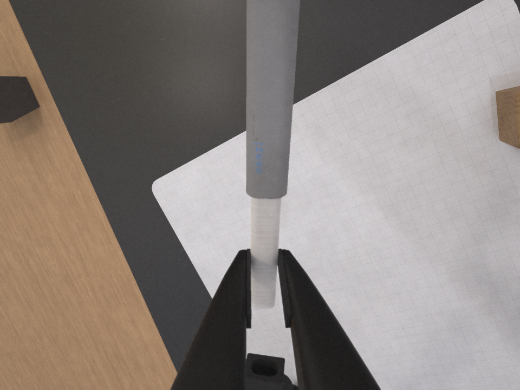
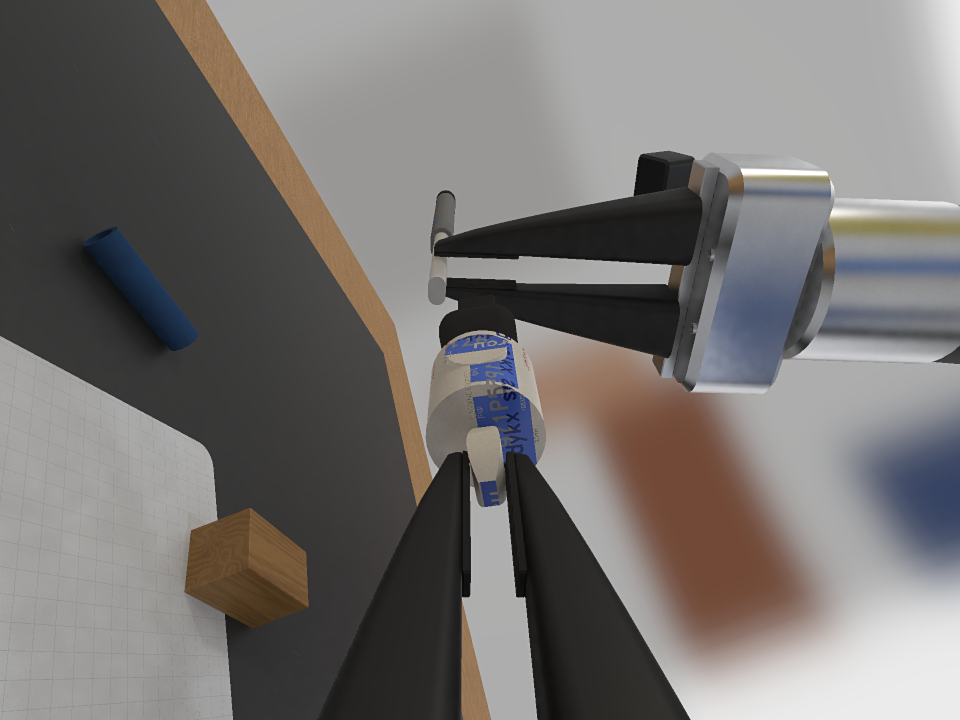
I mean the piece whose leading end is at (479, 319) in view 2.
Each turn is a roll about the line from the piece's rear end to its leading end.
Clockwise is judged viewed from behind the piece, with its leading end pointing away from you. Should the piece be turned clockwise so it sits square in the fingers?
Yes
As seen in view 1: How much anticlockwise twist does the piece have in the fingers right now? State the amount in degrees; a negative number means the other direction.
-10
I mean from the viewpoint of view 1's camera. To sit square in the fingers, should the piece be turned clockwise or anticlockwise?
Anticlockwise
